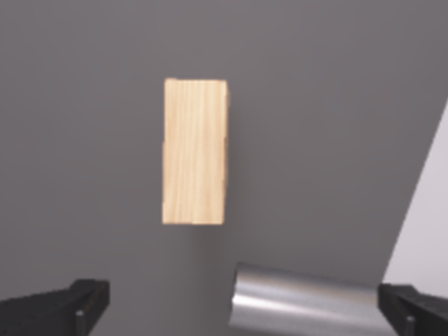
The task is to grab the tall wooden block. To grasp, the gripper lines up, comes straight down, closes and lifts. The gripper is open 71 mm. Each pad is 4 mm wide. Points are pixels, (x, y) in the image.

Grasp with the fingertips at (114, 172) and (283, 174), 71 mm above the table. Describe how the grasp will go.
It's held firmly, and lifts cleanly.
